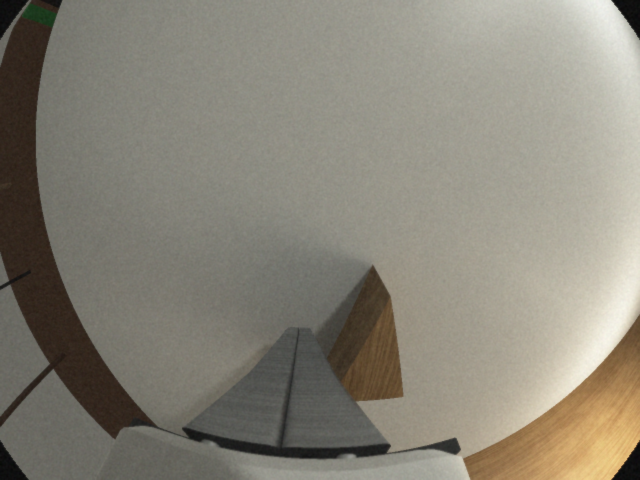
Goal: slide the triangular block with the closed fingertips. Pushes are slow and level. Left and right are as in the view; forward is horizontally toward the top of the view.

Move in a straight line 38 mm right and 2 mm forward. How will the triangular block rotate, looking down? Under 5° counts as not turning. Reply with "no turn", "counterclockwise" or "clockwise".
clockwise
